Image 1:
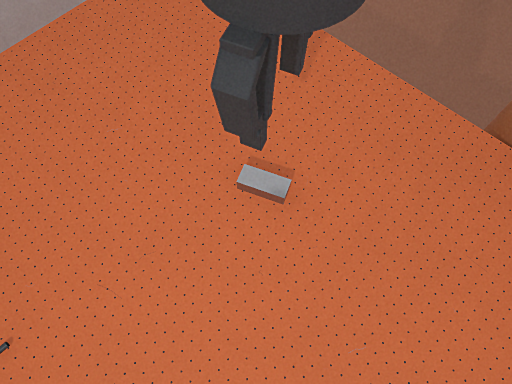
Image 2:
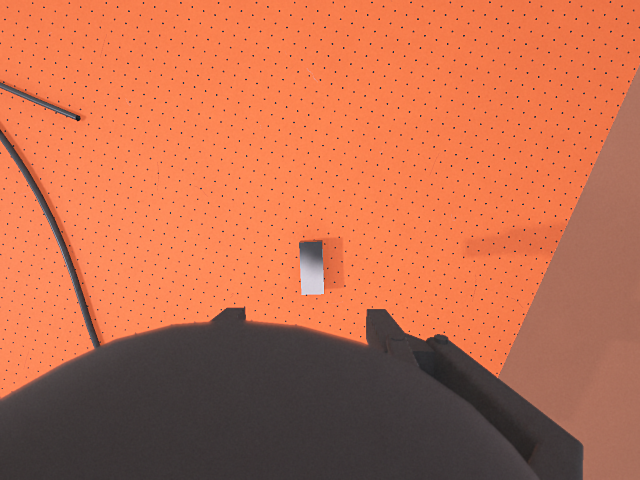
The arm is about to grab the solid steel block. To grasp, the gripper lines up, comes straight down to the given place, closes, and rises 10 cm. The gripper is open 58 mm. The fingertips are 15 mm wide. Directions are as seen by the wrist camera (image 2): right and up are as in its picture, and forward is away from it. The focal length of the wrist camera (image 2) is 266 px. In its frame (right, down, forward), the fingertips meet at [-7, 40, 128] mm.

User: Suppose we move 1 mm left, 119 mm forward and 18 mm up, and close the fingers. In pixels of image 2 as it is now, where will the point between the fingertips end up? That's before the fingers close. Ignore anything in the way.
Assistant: [311, 263]

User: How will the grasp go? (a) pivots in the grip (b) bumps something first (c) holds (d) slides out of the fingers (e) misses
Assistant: c
